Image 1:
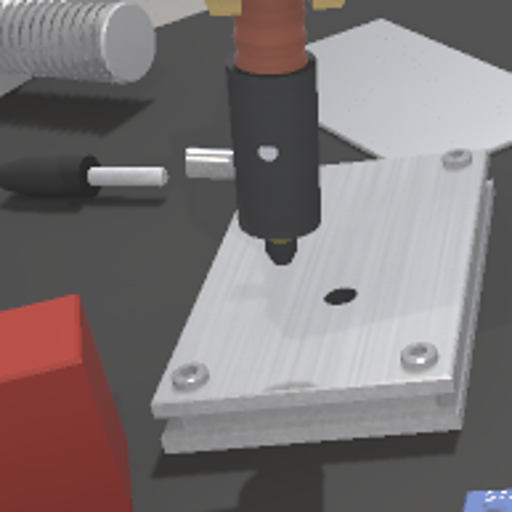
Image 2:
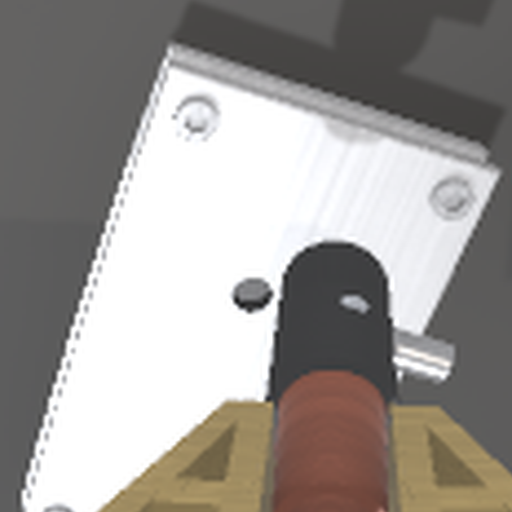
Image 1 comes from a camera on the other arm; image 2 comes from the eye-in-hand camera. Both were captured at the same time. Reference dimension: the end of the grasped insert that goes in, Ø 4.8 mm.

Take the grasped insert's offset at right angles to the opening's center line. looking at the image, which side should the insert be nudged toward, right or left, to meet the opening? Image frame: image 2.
left
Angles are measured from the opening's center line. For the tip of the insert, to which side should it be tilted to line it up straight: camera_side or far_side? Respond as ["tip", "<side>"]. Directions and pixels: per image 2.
["tip", "camera_side"]
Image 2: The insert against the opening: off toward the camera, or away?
toward the camera
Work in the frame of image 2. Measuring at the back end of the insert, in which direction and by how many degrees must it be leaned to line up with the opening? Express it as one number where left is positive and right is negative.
-8°
